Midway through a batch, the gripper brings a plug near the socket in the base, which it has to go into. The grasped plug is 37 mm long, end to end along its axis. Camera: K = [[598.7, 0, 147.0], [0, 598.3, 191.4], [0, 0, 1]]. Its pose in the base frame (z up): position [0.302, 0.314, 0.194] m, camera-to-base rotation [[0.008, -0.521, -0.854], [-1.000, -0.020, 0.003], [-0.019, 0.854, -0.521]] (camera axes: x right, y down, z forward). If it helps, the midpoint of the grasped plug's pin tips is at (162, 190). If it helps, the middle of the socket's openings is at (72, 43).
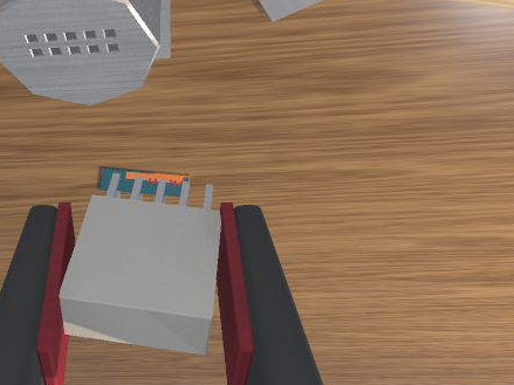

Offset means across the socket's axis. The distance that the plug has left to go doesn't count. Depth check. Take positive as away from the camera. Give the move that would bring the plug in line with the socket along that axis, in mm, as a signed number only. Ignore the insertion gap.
+2.9
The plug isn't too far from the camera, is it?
No, it isn't.
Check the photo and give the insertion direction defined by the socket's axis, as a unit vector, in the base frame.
[0.00, 0.00, -1.00]
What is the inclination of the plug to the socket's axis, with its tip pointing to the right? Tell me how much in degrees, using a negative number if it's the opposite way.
9.2
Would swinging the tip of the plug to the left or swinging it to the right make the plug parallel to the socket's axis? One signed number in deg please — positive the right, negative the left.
-9.2
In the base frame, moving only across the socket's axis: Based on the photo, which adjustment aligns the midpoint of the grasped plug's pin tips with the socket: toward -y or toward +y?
+y
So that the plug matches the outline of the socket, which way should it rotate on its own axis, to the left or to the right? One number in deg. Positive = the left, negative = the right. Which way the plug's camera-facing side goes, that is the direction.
5.9
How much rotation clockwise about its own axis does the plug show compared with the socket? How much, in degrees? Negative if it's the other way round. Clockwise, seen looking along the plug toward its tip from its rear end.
5.9
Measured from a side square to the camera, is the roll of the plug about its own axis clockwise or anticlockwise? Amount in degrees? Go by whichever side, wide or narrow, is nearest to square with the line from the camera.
anticlockwise, 6.4°
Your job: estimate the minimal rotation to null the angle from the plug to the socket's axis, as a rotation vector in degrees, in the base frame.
[8, -17, 0]
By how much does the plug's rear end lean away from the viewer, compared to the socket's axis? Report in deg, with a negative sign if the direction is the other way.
-16.3
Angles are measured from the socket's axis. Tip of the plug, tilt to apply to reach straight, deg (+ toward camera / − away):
16.3°
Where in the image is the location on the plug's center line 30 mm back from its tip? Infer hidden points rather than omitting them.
(140, 297)
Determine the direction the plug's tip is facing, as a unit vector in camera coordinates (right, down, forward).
[0.15, -0.66, 0.74]
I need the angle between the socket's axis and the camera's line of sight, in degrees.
45.3°
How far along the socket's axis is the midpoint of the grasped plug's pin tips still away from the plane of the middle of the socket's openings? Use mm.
44.7 mm
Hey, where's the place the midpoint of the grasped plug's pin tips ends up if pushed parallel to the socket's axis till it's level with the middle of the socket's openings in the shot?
(163, 42)
